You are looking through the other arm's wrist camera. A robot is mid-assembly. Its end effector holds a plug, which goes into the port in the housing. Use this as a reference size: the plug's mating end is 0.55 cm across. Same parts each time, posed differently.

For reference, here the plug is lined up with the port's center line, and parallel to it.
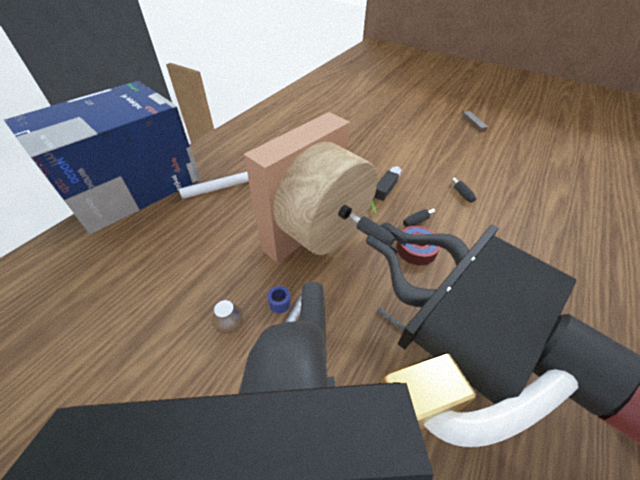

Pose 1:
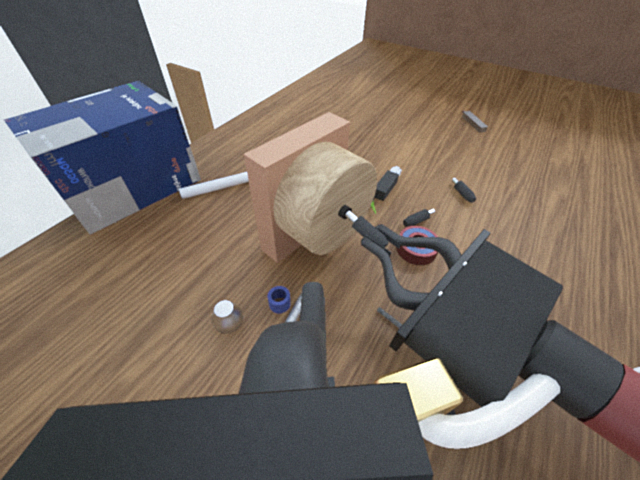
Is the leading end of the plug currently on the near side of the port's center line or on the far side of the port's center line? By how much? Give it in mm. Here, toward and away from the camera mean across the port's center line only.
3 mm to the near side

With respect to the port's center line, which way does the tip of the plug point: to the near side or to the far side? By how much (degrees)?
8.3° to the near side

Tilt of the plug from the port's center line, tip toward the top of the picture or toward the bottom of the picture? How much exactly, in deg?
8.2° up

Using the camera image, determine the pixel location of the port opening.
(347, 213)

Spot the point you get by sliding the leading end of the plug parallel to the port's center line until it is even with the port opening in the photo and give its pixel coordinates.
(346, 212)

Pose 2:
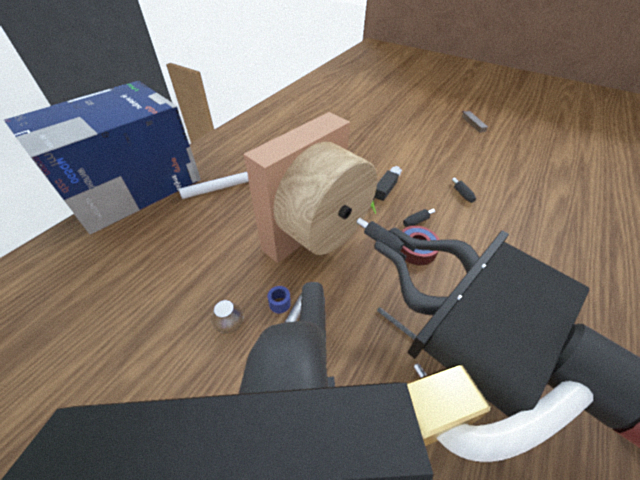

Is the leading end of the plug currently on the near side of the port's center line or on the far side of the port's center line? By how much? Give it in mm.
0 mm

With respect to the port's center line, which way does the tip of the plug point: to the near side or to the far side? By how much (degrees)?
0.1° to the far side

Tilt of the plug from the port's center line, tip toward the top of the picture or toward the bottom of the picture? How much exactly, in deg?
0.3° up

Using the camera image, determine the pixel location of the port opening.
(347, 213)

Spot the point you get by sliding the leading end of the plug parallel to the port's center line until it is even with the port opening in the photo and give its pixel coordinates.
(347, 213)

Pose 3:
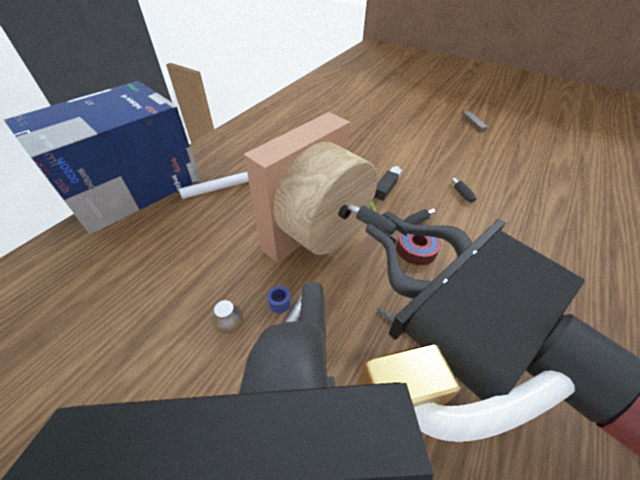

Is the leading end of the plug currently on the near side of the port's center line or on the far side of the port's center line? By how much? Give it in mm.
7 mm to the near side

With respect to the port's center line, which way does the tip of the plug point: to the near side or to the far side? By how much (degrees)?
1.9° to the near side

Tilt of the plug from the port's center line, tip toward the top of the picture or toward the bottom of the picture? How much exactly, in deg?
2.8° down

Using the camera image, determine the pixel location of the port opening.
(347, 213)

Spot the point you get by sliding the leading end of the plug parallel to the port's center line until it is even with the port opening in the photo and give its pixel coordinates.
(348, 205)

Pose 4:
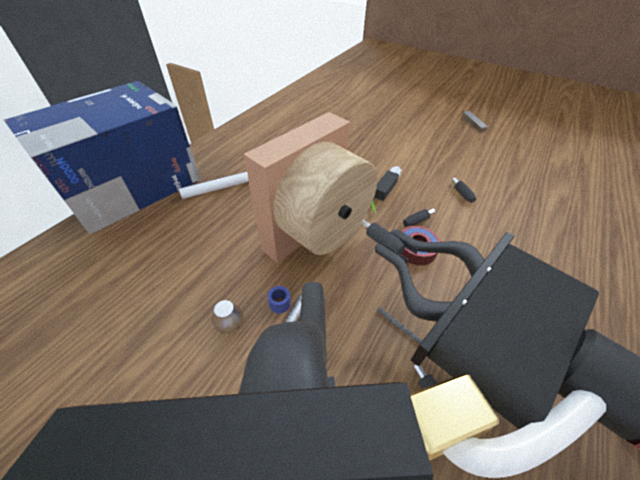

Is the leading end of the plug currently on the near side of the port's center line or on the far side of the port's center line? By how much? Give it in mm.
1 mm to the near side

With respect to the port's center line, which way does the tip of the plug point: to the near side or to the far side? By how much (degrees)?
11.4° to the far side

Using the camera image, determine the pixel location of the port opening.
(347, 213)

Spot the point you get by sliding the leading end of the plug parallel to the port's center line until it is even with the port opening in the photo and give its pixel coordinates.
(347, 212)

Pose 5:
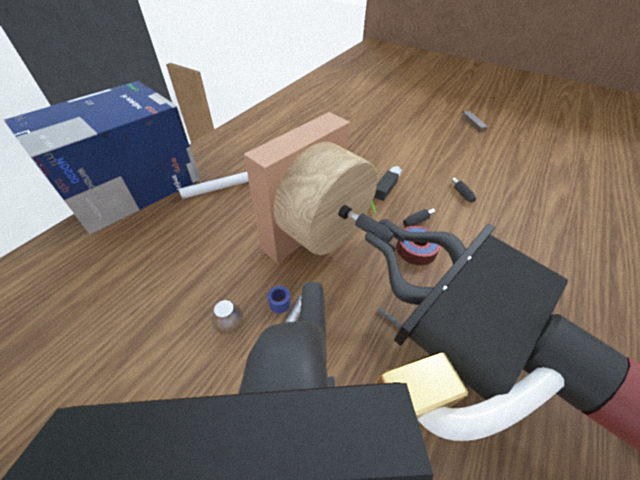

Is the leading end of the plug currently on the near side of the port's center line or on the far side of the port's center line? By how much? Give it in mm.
1 mm to the far side

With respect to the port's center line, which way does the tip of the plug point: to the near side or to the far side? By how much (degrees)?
1.6° to the near side

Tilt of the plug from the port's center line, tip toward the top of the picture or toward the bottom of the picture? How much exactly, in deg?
1.6° down

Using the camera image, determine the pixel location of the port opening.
(347, 213)

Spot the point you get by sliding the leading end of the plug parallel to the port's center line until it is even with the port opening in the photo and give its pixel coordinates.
(348, 213)

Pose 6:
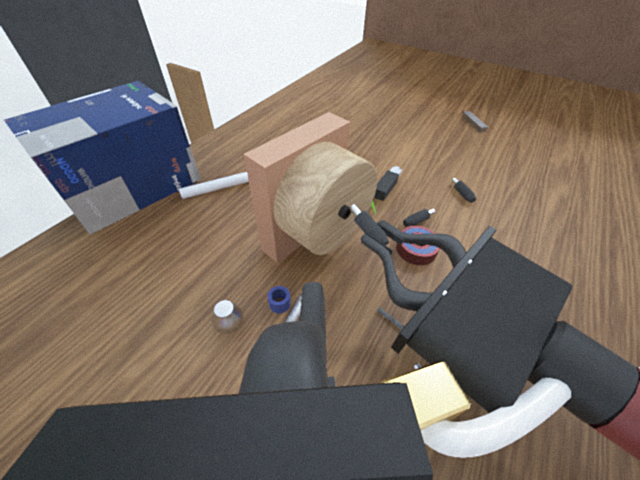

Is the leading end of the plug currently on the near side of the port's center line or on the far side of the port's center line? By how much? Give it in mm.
8 mm to the near side

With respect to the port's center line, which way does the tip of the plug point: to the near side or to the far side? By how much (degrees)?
0.0°

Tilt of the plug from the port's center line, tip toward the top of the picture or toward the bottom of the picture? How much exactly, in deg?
15.7° up

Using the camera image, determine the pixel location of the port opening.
(347, 213)

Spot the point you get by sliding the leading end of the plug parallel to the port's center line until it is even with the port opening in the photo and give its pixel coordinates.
(348, 204)

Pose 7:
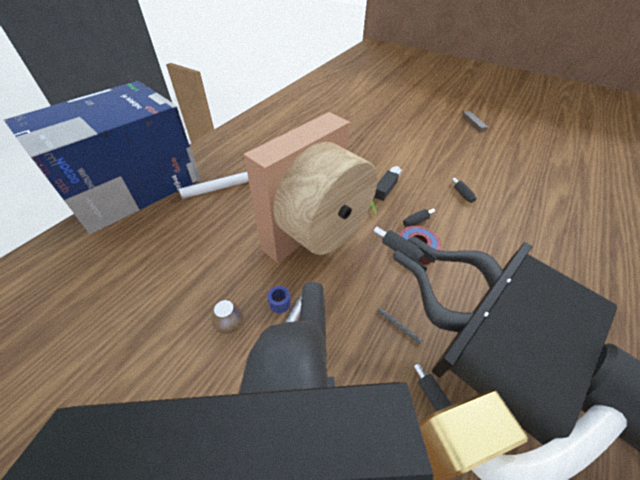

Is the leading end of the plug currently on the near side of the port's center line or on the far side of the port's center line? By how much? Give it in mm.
2 mm to the near side

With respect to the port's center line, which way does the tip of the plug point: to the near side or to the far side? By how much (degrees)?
0.0°

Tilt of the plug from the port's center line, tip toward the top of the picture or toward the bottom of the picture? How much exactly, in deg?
0.1° down

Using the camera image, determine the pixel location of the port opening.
(347, 213)

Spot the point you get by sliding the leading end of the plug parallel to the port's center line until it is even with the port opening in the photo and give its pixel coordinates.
(347, 211)
